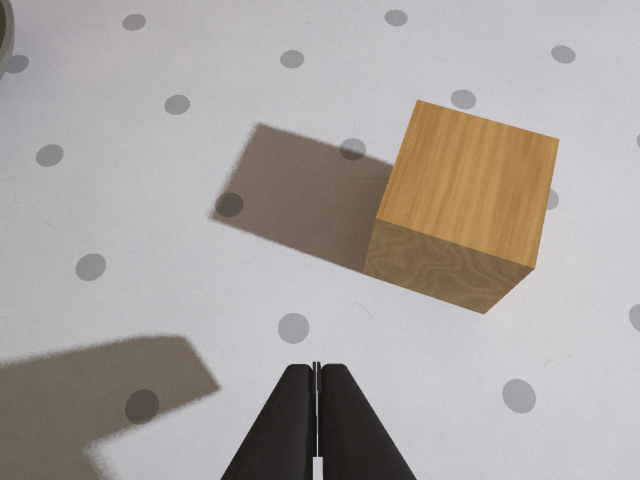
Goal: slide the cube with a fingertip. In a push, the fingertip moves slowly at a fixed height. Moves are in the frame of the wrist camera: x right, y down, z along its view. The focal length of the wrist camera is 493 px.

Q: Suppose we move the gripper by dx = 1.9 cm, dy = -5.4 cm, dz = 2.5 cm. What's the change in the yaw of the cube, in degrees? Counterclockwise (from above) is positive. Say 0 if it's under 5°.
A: -29

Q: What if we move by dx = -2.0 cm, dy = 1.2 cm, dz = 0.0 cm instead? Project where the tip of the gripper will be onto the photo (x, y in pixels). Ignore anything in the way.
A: [239, 437]

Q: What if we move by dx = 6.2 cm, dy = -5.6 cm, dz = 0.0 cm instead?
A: [558, 171]
